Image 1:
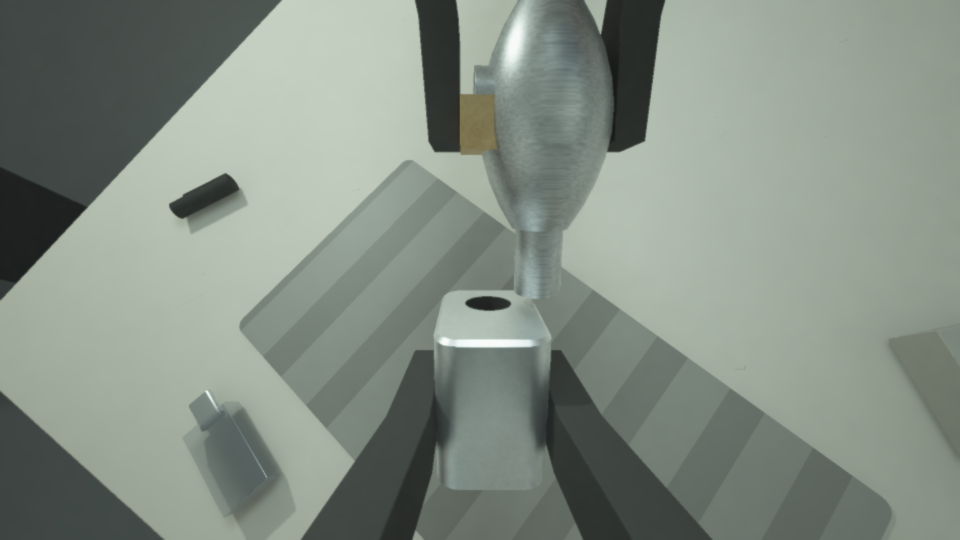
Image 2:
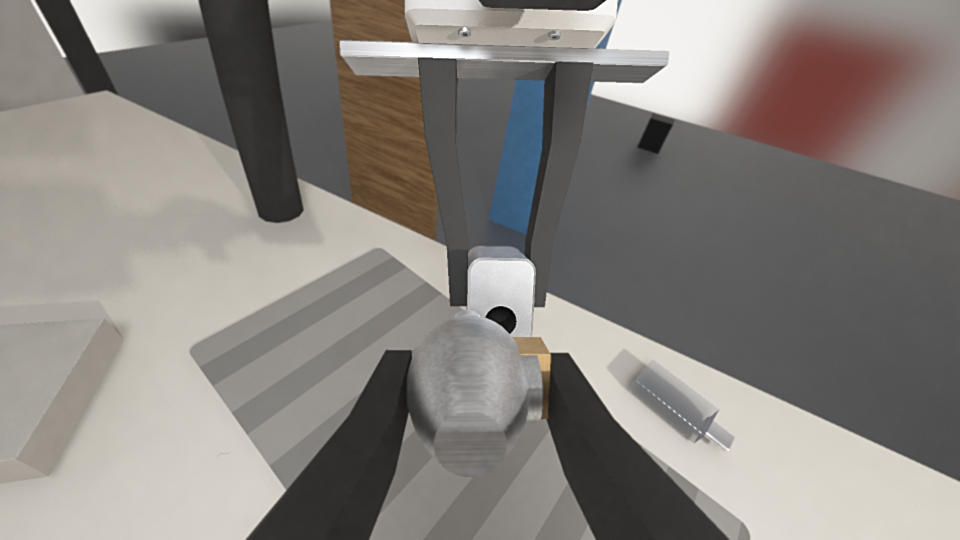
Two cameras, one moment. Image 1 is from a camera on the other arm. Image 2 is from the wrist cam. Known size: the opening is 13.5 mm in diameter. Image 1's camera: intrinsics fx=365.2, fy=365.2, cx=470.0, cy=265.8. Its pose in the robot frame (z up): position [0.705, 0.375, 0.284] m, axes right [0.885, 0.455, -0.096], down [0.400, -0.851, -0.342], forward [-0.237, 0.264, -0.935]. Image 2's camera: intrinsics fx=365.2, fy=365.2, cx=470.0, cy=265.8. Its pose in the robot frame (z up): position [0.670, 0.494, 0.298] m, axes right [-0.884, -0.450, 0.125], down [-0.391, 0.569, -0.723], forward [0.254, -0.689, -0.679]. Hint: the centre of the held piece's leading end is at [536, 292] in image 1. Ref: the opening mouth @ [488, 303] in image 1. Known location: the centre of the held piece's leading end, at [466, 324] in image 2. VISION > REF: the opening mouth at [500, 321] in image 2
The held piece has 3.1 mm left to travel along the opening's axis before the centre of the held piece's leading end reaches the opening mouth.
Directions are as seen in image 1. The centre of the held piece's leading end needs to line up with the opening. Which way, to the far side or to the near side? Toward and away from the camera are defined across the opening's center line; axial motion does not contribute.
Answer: Near side

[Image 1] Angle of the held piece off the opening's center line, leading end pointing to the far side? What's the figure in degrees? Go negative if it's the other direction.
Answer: 0

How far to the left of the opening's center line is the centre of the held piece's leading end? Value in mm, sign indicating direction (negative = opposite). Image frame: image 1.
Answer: -13.9

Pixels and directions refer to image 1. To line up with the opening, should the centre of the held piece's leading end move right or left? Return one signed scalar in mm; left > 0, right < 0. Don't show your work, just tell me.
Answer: 13.9
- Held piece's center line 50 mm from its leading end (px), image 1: [544, 107]
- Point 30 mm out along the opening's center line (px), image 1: [489, 198]
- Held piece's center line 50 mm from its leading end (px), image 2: [468, 385]
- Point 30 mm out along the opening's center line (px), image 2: [509, 350]
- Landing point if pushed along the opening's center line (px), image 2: [466, 322]
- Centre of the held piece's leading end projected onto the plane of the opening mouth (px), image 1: [536, 302]
